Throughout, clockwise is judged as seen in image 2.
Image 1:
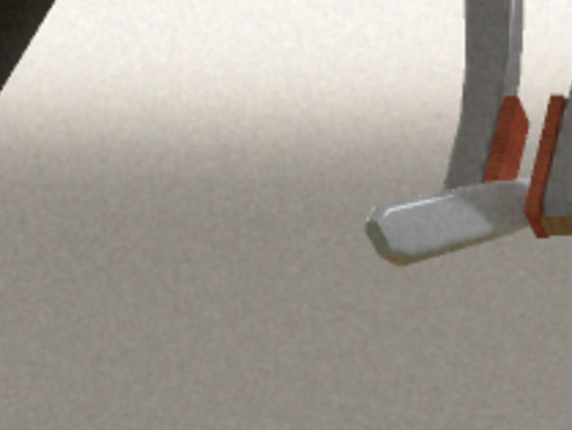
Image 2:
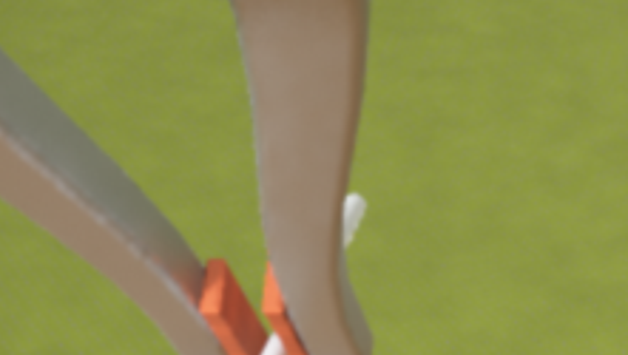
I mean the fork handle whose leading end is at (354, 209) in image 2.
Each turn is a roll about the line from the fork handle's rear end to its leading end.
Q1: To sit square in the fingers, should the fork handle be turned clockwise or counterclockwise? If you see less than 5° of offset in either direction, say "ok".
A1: Counterclockwise
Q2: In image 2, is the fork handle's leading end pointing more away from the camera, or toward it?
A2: Away
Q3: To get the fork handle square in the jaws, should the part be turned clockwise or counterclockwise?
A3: Counterclockwise
